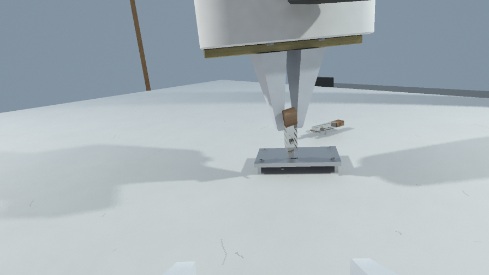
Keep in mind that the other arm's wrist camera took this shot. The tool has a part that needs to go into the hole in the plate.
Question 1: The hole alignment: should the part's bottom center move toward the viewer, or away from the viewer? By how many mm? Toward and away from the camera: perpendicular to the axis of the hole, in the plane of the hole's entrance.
Unclear from this view: somewhere between 3.0 mm toward and 7.0 mm away. I'd look again from closer, or from another side.
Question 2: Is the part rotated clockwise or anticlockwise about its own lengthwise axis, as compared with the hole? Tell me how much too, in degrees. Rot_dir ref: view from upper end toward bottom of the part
Unclear from this view: probably between 5° clockwise and 62° anticlockwise. I'd look again from closer, or from another side.
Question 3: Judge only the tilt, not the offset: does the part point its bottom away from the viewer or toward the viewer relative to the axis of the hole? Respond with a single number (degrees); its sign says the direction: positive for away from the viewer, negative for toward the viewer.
31
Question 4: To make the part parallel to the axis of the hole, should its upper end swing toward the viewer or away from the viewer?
away
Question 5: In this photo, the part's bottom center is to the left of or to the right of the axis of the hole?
left
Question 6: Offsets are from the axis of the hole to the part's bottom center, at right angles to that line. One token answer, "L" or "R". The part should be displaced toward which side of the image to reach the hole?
R
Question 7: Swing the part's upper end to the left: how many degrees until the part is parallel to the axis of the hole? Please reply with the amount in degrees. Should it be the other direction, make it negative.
0
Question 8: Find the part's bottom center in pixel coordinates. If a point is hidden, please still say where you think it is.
(291, 157)
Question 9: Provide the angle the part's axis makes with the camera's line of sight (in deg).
38
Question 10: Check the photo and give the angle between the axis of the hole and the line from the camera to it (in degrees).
69
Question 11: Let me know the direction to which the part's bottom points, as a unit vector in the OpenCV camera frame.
[0.14, 0.67, 0.73]
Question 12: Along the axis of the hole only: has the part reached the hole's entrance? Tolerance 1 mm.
yes
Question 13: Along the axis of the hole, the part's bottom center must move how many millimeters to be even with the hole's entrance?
0.9 mm
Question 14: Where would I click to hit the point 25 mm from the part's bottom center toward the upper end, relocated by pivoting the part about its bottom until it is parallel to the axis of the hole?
(290, 129)
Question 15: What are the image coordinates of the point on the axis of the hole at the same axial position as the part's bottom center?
(294, 157)
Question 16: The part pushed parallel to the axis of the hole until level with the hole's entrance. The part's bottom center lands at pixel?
(291, 158)
